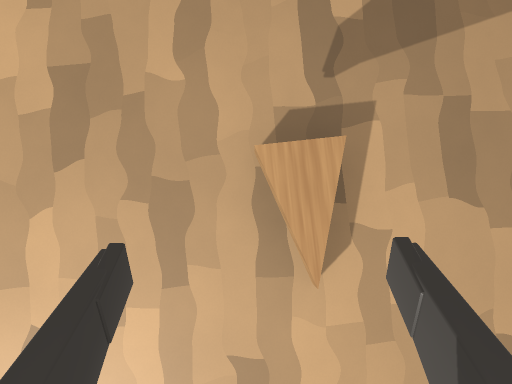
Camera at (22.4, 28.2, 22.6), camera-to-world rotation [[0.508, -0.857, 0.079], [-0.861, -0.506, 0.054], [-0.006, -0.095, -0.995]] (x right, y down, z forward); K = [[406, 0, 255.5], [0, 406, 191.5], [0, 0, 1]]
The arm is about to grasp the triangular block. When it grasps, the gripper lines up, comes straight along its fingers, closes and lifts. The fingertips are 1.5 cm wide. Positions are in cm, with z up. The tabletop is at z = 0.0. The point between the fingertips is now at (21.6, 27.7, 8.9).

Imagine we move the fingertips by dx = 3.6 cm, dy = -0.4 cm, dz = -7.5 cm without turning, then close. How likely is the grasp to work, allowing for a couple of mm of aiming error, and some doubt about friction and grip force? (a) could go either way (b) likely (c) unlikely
b

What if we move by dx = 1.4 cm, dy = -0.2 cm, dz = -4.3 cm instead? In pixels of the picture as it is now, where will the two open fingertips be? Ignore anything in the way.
(181, 231) and (377, 227)

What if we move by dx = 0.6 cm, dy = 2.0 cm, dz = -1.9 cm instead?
(109, 220) and (334, 215)
